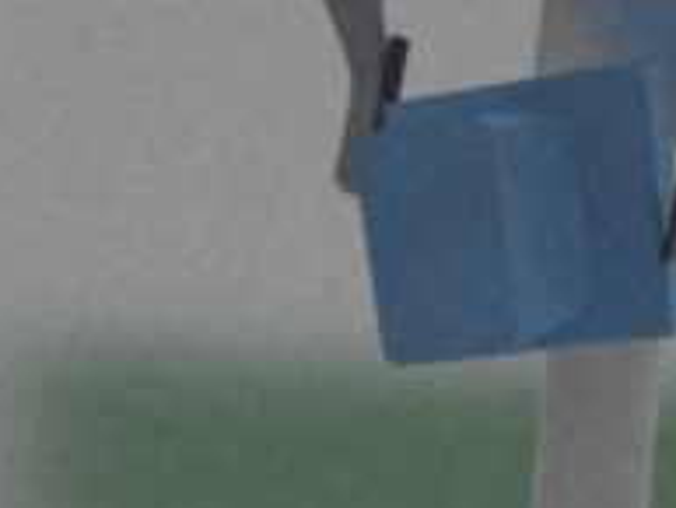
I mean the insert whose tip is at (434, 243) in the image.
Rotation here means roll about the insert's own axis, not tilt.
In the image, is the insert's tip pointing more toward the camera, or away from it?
Toward
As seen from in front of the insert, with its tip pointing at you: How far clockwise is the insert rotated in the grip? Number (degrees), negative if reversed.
-18.8
